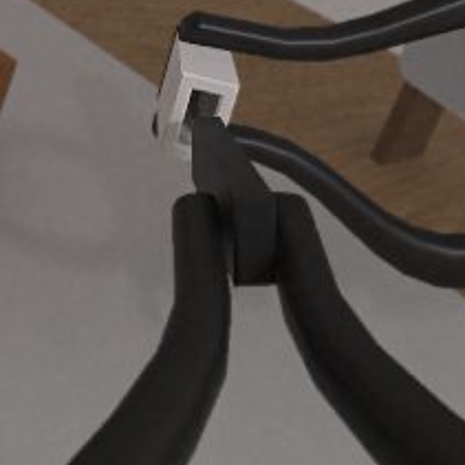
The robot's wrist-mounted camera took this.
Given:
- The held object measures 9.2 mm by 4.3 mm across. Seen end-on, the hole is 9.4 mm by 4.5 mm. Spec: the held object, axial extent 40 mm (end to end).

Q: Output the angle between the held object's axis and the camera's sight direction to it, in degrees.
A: 15°
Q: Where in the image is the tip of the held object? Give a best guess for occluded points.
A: (205,146)
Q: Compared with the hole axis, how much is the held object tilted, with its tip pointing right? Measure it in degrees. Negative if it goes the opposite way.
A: -5
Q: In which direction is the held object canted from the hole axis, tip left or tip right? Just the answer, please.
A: left
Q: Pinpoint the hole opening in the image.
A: (198,120)
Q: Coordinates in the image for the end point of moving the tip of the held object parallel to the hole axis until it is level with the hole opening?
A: (203,131)
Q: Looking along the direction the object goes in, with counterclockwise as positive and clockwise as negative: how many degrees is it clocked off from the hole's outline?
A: 15°
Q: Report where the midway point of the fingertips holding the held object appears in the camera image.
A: (238,208)
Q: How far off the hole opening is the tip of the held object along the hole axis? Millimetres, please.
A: 5 mm
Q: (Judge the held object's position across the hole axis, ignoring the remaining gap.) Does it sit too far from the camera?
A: Yes.
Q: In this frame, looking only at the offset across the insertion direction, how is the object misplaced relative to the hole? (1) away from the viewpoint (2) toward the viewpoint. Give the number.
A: 1
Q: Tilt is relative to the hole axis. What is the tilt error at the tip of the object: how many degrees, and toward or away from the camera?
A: 12° away from the camera
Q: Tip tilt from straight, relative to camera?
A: 12° away from the camera.
